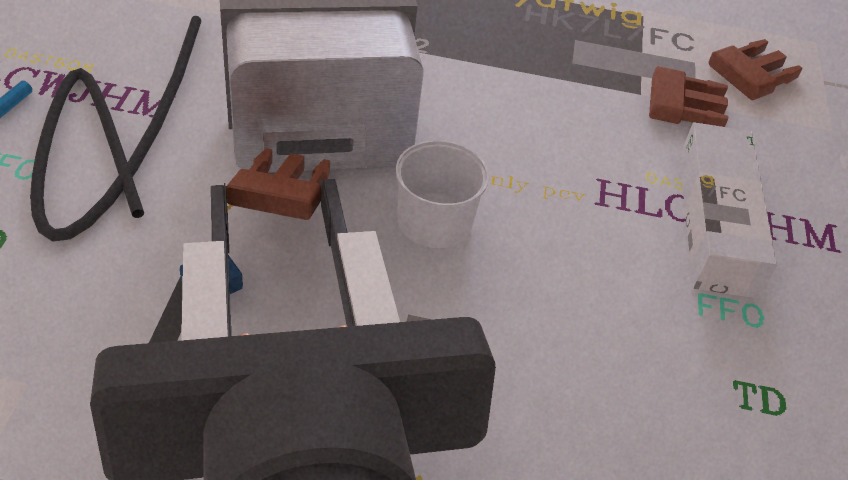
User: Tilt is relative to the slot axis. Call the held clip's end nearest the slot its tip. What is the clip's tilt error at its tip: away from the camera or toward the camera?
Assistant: The tip is off by 19° away from the camera.
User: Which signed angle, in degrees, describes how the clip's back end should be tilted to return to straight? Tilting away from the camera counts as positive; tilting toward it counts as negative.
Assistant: +19°
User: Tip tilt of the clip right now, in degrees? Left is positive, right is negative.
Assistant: -21°
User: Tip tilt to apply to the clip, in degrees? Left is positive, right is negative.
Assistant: +21°
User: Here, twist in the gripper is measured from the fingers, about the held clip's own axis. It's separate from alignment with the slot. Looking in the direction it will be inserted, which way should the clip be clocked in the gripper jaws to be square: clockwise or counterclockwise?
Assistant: Counterclockwise
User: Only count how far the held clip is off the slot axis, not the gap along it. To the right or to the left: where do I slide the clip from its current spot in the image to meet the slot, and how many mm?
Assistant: To the right, 10 mm
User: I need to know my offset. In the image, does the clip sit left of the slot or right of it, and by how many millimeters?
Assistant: Left of it, 10 mm
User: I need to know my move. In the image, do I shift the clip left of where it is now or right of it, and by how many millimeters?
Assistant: Right of it, 10 mm
